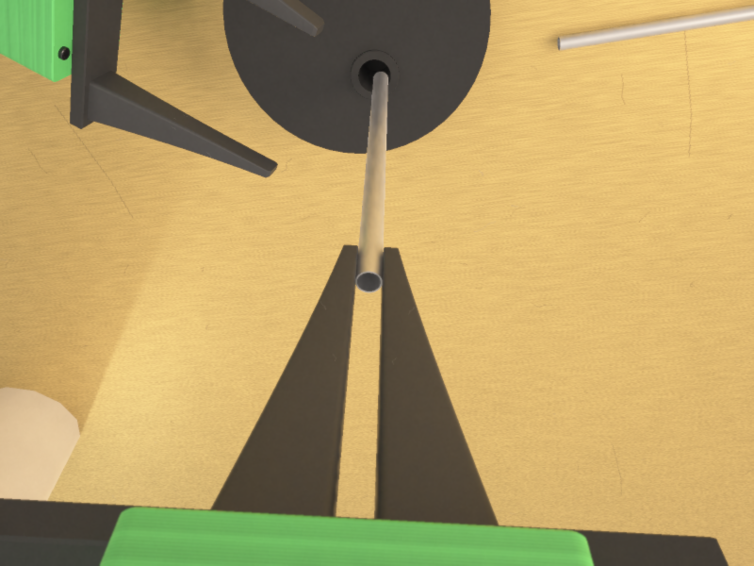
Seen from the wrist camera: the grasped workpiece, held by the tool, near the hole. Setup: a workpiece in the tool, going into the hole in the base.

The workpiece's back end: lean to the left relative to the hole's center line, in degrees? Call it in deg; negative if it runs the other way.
0
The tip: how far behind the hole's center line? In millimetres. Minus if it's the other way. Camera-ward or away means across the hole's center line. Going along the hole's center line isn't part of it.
0.2
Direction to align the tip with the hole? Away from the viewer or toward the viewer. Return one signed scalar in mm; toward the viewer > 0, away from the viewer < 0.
0.2
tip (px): (380, 79)
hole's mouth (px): (374, 76)
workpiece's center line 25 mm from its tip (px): (379, 99)
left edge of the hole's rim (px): (358, 75)
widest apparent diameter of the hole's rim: 33 px
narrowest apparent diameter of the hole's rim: 32 px
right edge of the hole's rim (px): (390, 77)
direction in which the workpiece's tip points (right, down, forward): [0.03, -0.61, 0.80]
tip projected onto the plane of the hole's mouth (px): (380, 77)
